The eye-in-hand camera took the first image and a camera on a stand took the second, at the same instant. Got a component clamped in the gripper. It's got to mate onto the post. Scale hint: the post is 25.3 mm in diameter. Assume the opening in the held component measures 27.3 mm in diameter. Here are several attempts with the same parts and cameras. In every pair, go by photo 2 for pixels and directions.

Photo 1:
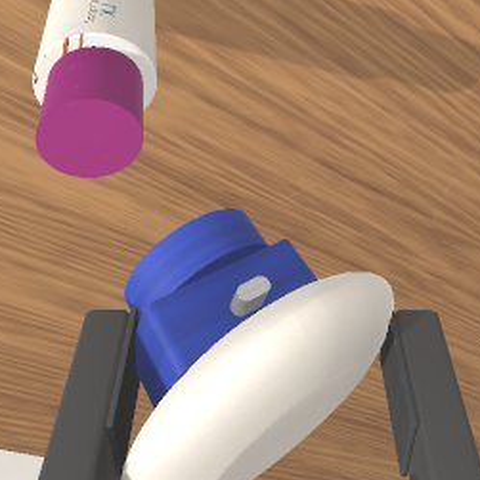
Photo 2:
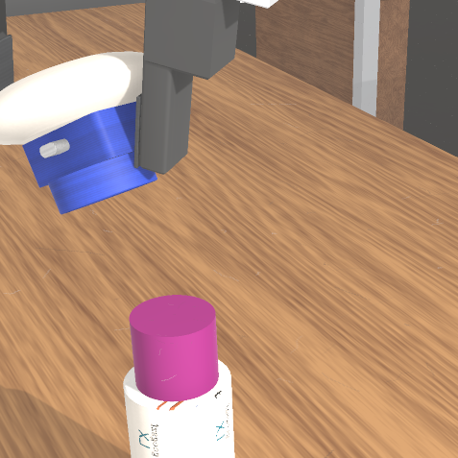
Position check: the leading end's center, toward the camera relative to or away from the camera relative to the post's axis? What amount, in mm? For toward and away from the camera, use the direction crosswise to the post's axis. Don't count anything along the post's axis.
Away, 17 mm

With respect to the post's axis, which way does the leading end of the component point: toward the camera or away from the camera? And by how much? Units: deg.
Toward, 23 degrees
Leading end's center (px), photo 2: (109,197)
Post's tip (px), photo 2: (172,315)
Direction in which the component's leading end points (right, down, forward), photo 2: [0.34, 0.93, 0.18]

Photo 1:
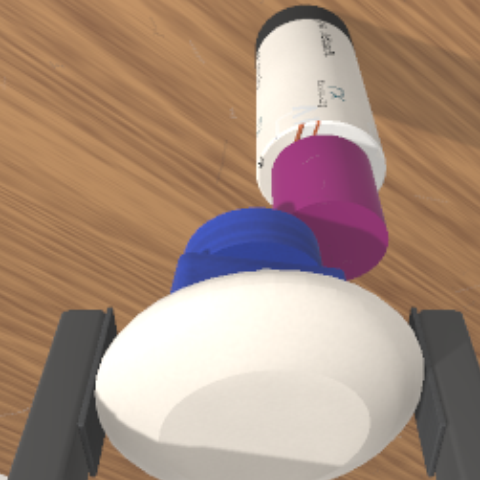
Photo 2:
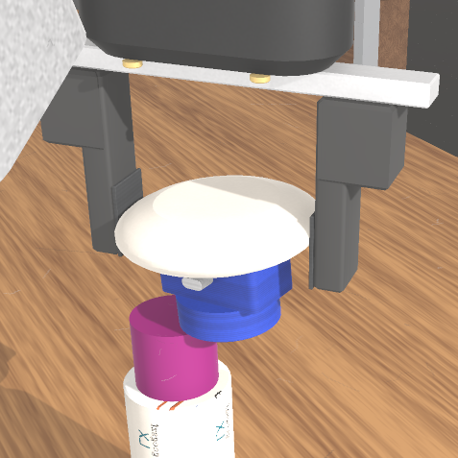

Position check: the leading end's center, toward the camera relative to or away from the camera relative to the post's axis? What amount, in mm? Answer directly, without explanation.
Toward, 5 mm

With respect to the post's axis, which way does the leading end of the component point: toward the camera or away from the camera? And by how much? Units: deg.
Toward, 1 degree
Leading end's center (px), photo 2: (230,317)
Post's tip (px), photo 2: (172,315)
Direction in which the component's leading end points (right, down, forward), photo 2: [0.05, 0.88, 0.48]

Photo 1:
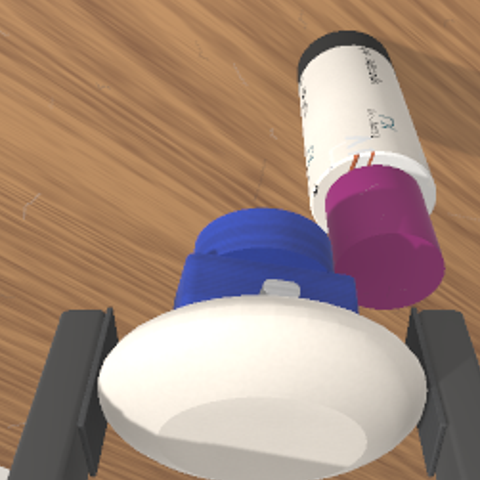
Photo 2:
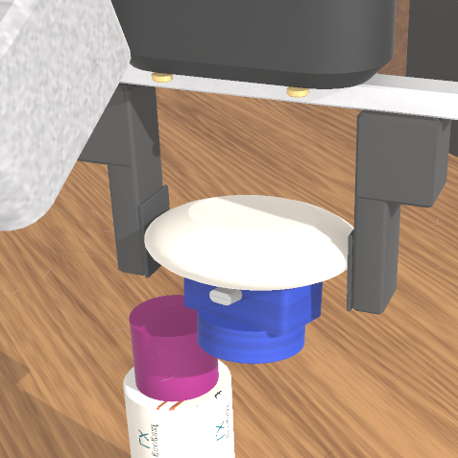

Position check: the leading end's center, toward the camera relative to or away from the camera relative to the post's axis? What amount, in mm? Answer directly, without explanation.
Toward, 21 mm

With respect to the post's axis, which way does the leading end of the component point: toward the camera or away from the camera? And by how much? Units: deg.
Toward, 6 degrees
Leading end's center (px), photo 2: (251,341)
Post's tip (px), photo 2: (172,315)
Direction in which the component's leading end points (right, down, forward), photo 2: [-0.06, 0.92, 0.38]

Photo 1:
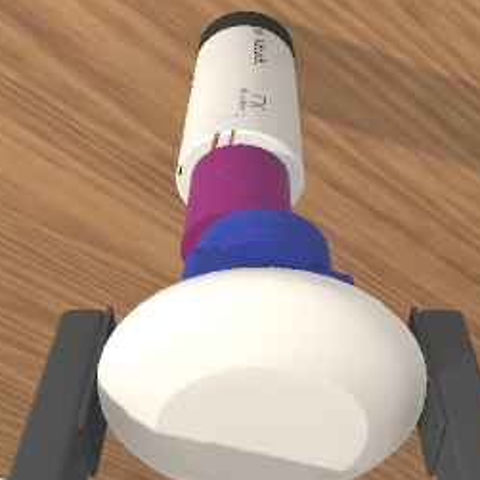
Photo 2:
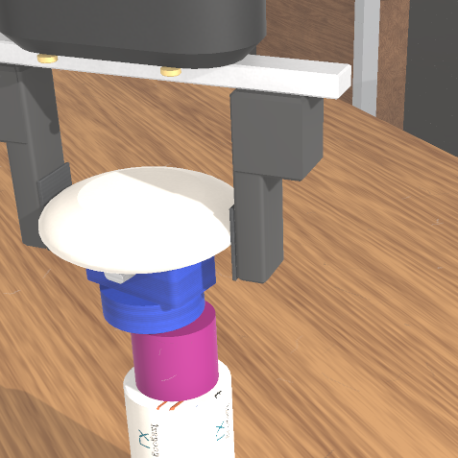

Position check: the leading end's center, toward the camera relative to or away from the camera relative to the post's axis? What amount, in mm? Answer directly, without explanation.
Away, 2 mm

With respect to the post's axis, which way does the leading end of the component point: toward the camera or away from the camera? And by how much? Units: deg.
Away, 2 degrees
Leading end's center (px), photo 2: (154,307)
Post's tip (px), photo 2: (172,315)
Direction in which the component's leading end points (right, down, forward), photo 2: [-0.01, 0.86, 0.52]
